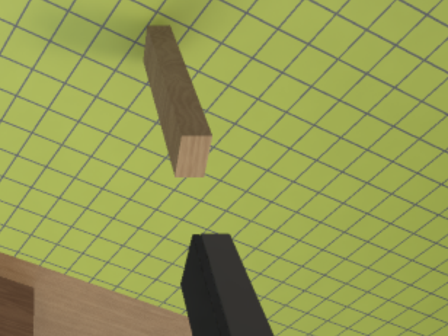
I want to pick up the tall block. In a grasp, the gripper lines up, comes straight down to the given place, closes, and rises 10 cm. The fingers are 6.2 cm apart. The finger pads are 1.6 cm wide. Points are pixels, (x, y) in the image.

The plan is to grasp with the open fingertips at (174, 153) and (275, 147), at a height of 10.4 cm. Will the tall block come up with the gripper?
No.
